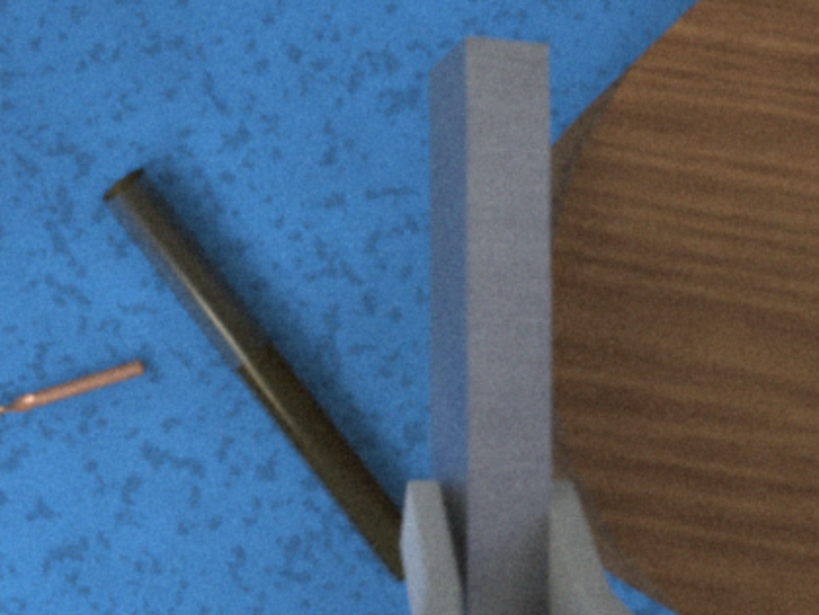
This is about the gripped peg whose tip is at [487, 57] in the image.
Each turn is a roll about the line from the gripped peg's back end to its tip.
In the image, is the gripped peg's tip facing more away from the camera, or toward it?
away
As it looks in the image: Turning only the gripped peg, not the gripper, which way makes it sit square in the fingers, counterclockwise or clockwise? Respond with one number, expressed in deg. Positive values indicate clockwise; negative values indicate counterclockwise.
-14
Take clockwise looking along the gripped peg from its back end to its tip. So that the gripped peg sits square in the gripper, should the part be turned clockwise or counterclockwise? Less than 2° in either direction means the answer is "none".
counterclockwise
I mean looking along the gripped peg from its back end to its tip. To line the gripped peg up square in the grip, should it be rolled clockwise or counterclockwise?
counterclockwise
